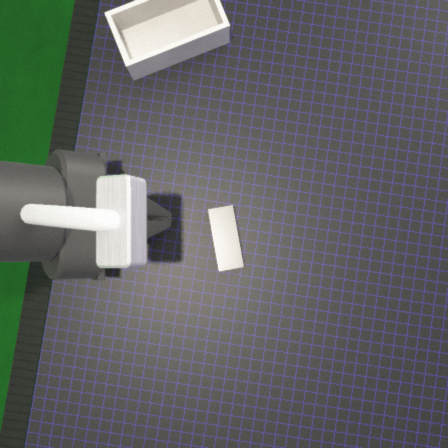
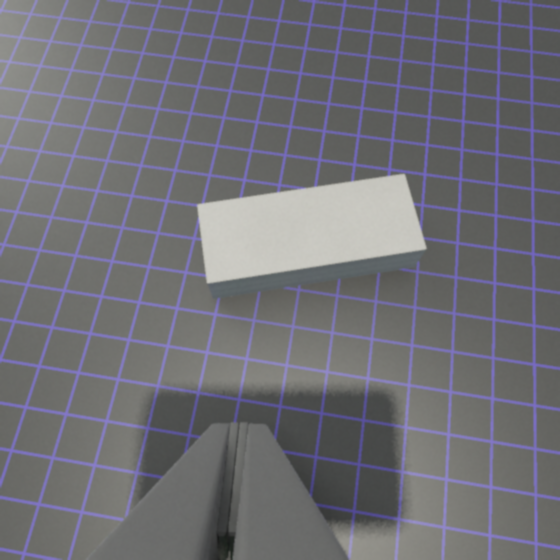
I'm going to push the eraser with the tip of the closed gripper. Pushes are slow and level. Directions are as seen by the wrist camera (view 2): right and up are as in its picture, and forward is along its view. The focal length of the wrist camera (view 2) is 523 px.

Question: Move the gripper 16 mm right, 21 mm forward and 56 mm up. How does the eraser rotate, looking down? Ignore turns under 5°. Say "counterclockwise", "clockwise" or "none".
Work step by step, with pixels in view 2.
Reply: The push goes from (240, 433) to (301, 210).
In view 2, it goes mostly up.
The center of mass is at (308, 236).
The push's line passes left of the center of mass.
Pushing up, left of the center of mass, turns it clockwise.
Answer: clockwise
